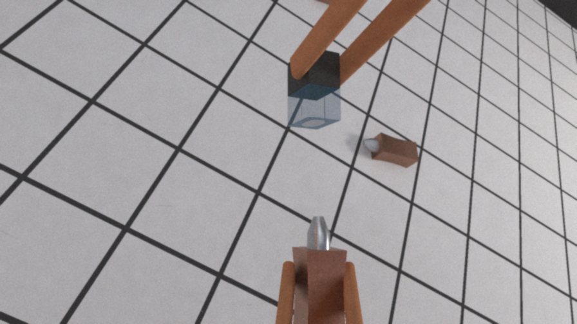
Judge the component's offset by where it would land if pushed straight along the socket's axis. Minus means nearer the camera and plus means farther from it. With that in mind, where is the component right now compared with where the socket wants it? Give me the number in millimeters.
-6.3 mm
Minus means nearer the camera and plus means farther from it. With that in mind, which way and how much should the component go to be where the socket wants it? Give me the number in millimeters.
+6.3 mm
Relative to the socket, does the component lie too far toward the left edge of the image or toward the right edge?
It lies too far toward the right edge.
